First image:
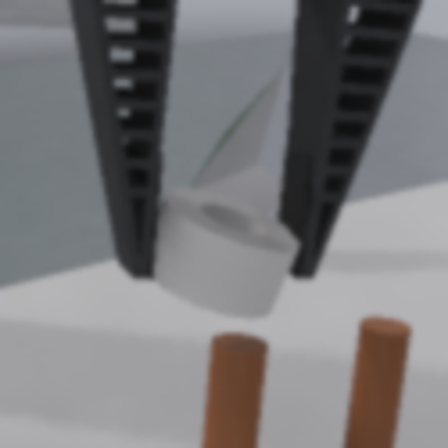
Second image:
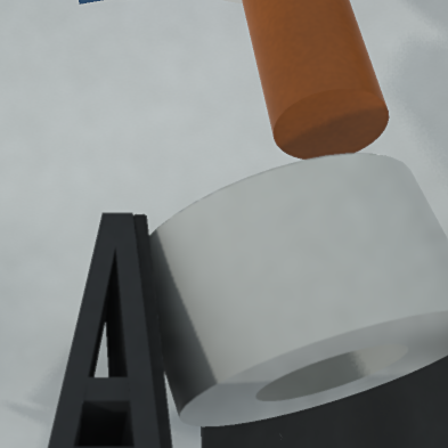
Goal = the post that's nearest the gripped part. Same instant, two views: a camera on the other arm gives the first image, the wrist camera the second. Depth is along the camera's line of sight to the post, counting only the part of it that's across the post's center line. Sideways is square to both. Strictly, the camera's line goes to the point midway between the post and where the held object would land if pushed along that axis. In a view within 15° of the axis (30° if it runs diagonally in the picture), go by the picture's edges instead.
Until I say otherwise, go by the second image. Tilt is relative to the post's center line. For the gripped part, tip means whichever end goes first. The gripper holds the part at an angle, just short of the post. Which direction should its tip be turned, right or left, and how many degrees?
Right, 10 degrees

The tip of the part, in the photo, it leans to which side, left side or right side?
left

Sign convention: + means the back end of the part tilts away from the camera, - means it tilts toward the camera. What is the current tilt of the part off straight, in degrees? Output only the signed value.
+13

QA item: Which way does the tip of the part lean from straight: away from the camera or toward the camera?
The tip leans 13° toward the camera.

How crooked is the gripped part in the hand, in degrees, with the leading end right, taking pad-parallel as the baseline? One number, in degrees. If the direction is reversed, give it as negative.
-13

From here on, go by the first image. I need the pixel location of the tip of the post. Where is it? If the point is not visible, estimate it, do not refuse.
(239, 342)

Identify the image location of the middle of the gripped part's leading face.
(206, 284)

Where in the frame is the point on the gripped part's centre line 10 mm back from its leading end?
(222, 245)

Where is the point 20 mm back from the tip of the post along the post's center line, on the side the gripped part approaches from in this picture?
(248, 258)

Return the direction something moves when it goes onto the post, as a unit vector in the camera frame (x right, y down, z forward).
[-0.09, 0.93, 0.37]

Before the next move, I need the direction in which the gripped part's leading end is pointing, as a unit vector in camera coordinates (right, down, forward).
[-0.35, 0.85, 0.40]

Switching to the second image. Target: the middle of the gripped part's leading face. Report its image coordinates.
(269, 228)

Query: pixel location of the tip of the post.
(330, 126)

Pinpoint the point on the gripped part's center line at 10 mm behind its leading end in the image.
(305, 313)

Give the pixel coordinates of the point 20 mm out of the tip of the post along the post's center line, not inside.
(372, 271)

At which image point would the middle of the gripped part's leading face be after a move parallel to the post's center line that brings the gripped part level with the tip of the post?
(249, 130)

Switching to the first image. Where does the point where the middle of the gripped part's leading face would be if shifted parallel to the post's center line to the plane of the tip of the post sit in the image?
(201, 344)
